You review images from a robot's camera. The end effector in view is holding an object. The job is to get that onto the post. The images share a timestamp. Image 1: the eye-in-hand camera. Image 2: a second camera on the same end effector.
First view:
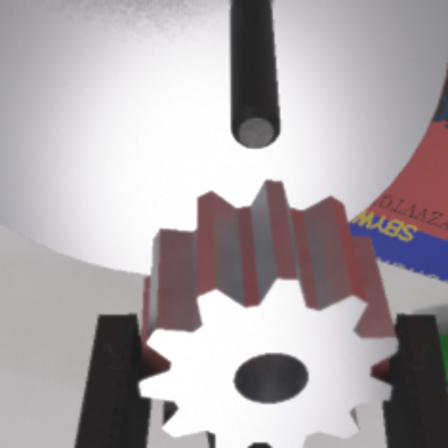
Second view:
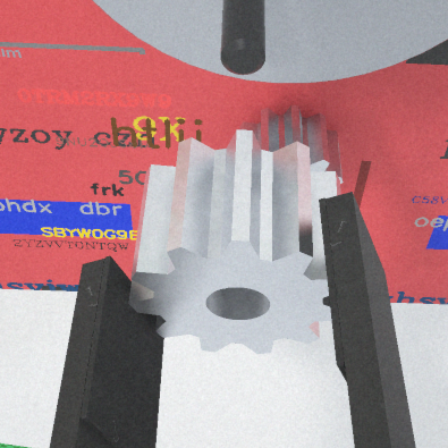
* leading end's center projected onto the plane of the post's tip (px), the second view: (243, 61)
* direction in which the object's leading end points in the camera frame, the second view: [0.04, -0.80, 0.60]
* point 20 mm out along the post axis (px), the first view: (258, 210)
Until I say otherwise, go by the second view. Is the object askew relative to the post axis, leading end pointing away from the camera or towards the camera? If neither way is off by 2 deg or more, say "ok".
towards
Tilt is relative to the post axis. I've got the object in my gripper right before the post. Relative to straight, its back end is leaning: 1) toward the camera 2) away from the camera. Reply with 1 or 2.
2
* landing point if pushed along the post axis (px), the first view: (255, 132)
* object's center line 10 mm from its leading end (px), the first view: (265, 327)
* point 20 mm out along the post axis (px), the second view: (242, 136)
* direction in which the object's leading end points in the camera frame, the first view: [-0.07, -0.67, 0.74]
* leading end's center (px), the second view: (241, 199)
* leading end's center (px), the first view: (260, 275)
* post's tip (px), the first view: (255, 132)
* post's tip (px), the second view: (243, 61)
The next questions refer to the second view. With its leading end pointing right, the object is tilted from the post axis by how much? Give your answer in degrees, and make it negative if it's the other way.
1
